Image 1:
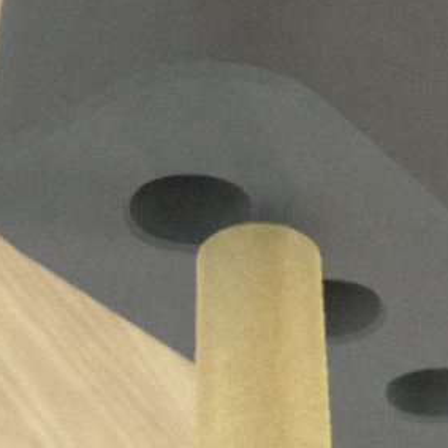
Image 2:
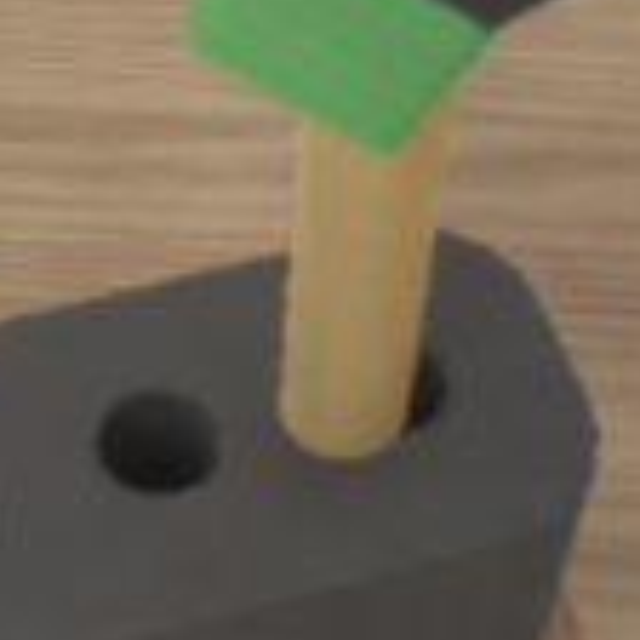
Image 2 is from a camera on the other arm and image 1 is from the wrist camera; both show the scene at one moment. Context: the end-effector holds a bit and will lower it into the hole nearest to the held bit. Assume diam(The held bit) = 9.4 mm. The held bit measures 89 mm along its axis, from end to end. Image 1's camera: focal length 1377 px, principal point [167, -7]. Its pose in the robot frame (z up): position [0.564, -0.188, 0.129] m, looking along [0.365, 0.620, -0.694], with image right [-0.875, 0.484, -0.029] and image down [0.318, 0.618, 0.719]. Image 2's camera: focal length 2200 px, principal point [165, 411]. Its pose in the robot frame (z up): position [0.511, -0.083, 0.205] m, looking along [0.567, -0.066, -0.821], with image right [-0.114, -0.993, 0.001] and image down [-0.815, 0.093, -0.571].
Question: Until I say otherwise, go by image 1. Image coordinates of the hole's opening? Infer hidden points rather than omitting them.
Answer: [190, 215]
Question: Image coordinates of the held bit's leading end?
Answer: [258, 248]
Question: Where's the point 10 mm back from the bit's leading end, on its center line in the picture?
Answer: [260, 366]
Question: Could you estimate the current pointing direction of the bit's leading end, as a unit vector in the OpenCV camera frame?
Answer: [0.03, -0.72, 0.69]
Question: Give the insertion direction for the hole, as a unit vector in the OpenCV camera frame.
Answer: [0.03, -0.72, 0.69]
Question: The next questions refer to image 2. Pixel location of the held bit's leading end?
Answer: [342, 413]
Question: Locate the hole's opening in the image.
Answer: [384, 381]
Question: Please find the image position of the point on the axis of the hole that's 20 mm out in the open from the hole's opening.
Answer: [407, 213]
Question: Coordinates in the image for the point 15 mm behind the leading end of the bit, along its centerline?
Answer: [356, 290]
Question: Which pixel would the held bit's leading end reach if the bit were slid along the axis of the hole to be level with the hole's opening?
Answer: [340, 426]
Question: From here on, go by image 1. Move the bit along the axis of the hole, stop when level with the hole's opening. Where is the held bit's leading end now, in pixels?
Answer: [258, 229]
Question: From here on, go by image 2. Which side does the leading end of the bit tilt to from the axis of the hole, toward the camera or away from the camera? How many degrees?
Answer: 0°
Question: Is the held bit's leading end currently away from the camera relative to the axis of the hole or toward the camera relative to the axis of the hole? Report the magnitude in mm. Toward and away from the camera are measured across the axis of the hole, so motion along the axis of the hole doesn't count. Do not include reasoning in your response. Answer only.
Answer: Toward, 4.7 mm
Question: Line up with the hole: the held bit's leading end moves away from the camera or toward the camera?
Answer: Away
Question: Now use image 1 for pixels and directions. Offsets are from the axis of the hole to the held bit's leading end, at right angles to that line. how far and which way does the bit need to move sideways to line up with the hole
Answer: 5.2 mm left
